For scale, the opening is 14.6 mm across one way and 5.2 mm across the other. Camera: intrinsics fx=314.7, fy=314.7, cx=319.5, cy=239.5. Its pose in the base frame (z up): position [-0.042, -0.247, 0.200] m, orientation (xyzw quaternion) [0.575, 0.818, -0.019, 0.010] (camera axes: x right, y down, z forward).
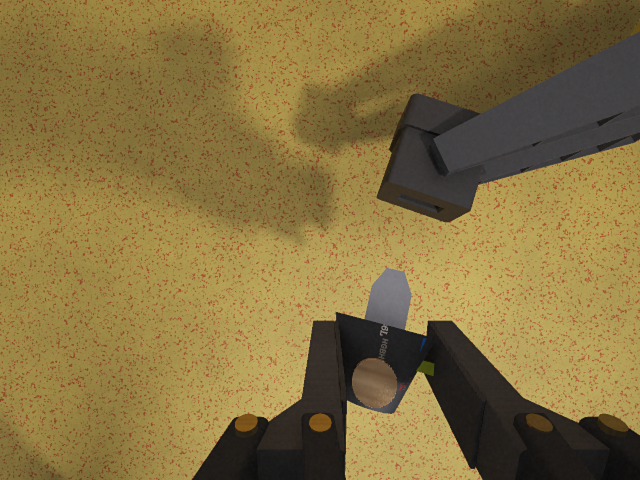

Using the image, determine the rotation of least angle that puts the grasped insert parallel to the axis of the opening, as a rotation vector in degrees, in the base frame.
[1, 3, -5]
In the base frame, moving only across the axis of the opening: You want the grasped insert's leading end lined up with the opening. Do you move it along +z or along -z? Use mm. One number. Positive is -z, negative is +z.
-5.7
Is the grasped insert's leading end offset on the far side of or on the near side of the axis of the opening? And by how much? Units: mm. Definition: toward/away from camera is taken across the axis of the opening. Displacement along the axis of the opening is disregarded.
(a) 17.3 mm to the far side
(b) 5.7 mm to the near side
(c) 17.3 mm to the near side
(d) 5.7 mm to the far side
d
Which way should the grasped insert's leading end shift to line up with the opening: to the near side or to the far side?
Near side
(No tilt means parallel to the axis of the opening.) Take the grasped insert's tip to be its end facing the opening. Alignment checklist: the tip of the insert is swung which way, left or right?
left
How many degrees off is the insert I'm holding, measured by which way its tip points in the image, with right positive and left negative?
-5.8°
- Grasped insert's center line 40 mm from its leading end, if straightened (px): (360, 377)
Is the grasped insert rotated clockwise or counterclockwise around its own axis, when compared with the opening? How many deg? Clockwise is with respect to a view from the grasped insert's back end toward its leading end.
Counterclockwise, 9.3°
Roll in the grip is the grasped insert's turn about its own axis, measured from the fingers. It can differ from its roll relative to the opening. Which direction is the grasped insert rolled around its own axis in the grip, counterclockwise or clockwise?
Counterclockwise
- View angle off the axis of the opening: 69.7°
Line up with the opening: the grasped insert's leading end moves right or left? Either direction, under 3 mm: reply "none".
none
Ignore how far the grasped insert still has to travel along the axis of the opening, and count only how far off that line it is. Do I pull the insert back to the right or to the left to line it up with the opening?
right
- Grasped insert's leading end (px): (395, 270)
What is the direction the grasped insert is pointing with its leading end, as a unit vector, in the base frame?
[-0.98, -0.09, -0.20]
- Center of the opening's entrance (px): (419, 203)
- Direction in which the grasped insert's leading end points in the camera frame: [0.25, -0.95, 0.21]
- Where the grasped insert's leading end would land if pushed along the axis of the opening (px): (415, 208)
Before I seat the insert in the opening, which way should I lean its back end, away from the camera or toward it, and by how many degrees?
Away from the camera, by 2.0 degrees.
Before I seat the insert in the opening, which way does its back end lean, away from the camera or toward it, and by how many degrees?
Toward the camera, by 2.0 degrees.
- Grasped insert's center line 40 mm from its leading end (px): (371, 382)
